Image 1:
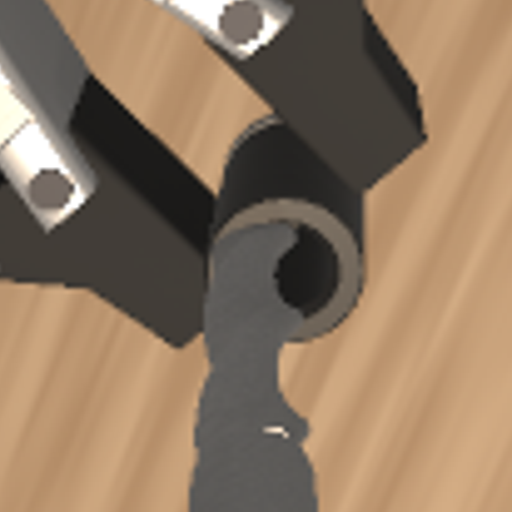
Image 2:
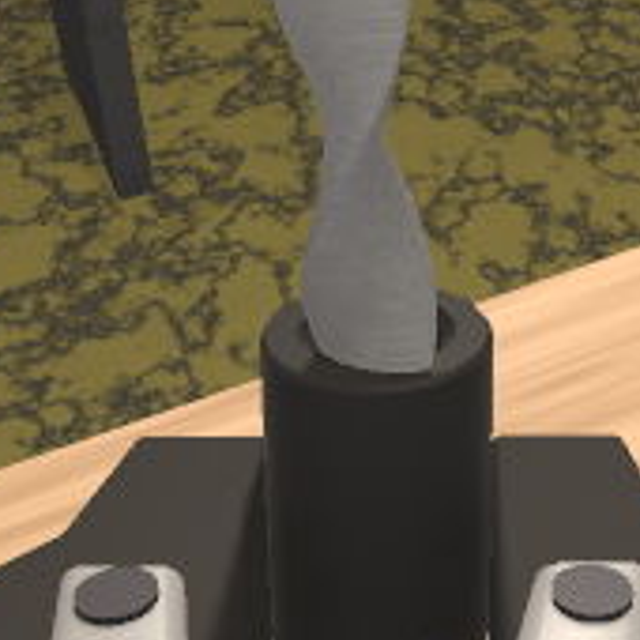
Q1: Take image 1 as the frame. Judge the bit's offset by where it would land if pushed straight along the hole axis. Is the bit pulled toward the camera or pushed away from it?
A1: pulled

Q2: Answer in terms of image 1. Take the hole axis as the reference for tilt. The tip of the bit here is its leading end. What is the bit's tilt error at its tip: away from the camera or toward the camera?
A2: The tip is off by 3° away from the camera.

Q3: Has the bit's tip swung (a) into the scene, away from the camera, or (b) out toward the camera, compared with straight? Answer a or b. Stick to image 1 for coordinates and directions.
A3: a

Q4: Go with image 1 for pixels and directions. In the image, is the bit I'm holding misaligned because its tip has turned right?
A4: No

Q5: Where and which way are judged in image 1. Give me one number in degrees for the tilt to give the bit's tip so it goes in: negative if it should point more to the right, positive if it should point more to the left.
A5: -3°

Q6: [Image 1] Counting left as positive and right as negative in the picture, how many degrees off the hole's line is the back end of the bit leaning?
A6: -3°

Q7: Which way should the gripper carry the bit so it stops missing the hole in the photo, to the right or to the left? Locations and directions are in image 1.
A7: It should carry it to the right.

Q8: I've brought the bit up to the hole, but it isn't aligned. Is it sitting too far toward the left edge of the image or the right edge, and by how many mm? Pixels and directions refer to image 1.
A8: The left edge, 3.4 mm

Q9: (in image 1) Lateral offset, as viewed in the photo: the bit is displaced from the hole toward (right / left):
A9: Left
